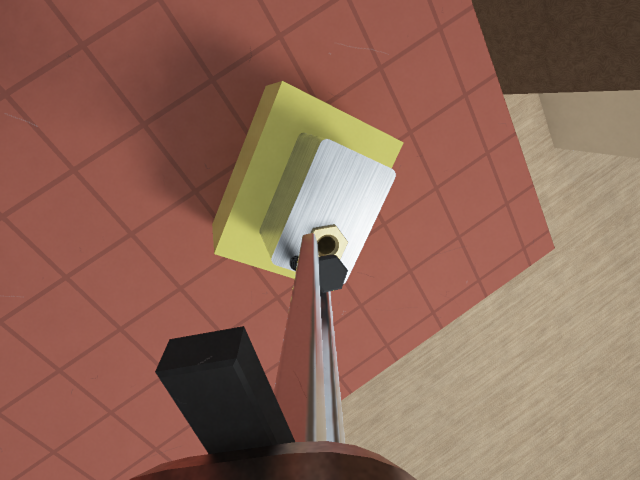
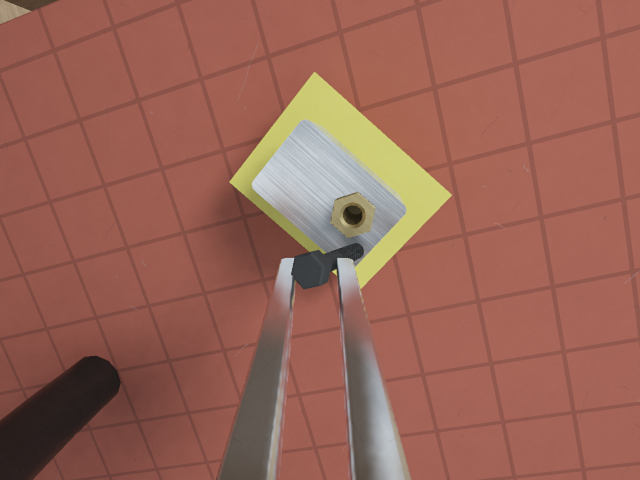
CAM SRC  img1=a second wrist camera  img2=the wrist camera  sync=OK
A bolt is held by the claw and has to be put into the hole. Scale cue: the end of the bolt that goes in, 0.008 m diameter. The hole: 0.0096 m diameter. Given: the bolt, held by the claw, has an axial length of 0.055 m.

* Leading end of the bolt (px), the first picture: [297, 263]
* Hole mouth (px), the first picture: [327, 246]
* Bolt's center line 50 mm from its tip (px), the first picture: [326, 272]
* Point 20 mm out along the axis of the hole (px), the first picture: [339, 260]
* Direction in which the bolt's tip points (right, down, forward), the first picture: [-0.27, -0.01, 0.96]
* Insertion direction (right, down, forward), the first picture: [-0.27, -0.31, 0.91]
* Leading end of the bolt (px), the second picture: [356, 251]
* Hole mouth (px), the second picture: [352, 215]
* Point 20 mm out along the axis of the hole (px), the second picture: [349, 223]
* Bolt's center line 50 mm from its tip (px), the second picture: [312, 269]
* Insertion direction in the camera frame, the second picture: [0.14, -0.22, 0.97]
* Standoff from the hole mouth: 1.2 mm
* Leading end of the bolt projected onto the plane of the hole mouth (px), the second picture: [356, 250]
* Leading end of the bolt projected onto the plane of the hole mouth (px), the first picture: [296, 262]

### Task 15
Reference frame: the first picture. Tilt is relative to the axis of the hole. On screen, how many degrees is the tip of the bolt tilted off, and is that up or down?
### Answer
17°, down

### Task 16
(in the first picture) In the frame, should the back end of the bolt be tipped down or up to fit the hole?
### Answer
down

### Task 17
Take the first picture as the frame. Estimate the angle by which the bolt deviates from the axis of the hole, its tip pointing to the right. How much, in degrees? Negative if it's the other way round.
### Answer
-1

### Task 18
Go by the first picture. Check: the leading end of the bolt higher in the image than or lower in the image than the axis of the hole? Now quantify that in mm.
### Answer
Lower, 6.9 mm

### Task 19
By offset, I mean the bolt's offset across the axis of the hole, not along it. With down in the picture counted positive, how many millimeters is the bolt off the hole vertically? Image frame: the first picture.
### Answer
6.9 mm

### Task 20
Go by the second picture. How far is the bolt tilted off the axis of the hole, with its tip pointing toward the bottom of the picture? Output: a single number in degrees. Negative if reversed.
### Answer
6

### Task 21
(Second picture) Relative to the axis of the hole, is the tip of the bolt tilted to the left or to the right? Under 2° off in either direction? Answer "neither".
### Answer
Right

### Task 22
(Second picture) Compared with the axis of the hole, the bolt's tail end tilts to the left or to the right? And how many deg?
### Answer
Left, 16°
